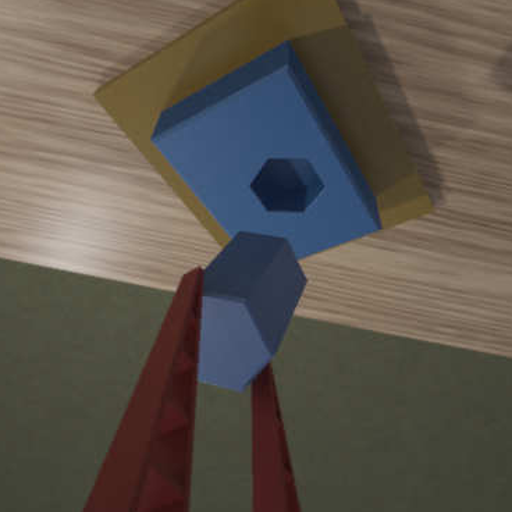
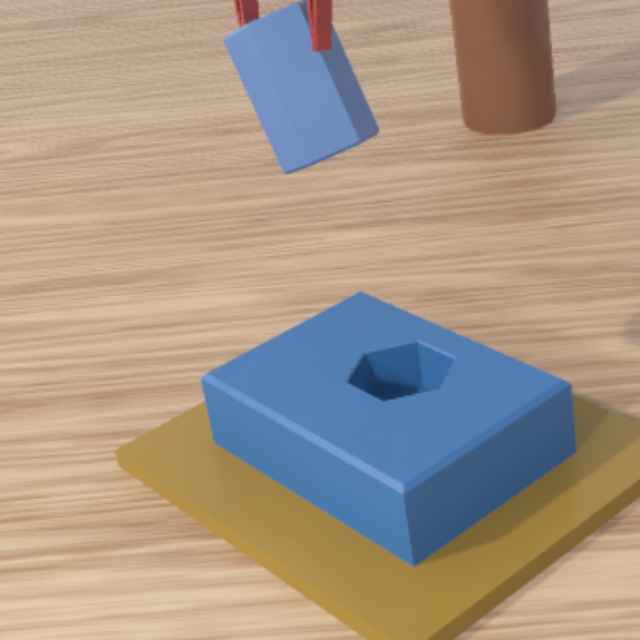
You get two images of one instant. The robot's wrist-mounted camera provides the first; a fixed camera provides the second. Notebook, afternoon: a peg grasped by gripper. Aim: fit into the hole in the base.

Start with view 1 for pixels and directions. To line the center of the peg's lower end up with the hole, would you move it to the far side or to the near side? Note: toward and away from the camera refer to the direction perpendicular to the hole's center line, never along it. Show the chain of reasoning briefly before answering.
View 1: leading end at (261, 271), hole at (287, 186)
View 2: leading end at (333, 154), hole at (401, 369)
Let g be the gap along the axis, d the offset away from view 1's camera, and s the offset to the right in view 1
s ≈ -10.8 mm
In view 1 it looks 32.9 mm out along the axis: 0.6 g + 0.8 d + 0.03 s = 32.9
In view 2 it looks 77.3 mm out along the axis: 0.85 g - 0.52 d + 0.08 s = 77.3
Solving: g = 80.5 mm, d = -18.8 mm
Answer: far side
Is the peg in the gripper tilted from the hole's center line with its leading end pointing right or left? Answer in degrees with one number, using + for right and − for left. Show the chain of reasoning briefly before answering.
Leading end at (261, 271)
50 mm back along its center line: (216, 338)
If it were straight, that would be at (255, 387)
The difference has a component of 37.5 px left
At about 3.25 px/mm, that's 37.5 / 3.25 = 11.5 mm
Its tail end leans asin(11.5 / 50) = 13° that way, so its leading end points right
Answer: 13
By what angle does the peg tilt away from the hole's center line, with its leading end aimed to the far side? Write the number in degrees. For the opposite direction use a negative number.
22
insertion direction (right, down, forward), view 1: [0.09, -0.65, 0.76]
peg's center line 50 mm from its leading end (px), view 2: (273, 22)
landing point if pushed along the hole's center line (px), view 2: (362, 350)
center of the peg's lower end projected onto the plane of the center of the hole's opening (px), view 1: (267, 157)
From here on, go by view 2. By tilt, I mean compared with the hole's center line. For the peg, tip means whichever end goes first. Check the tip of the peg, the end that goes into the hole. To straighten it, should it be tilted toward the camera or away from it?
Away from it
